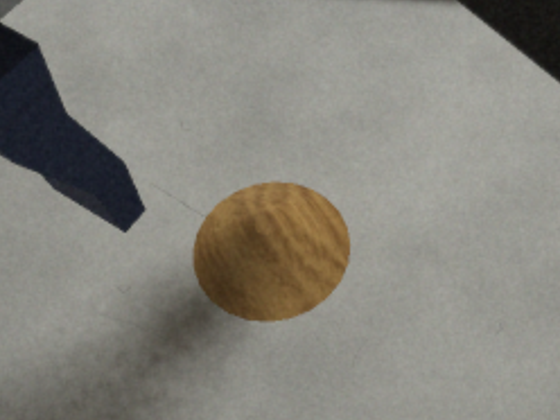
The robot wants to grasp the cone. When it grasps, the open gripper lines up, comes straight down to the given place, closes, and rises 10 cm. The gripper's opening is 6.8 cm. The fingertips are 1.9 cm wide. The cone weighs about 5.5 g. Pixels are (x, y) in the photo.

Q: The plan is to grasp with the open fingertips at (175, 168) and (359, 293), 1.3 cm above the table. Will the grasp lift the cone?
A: No
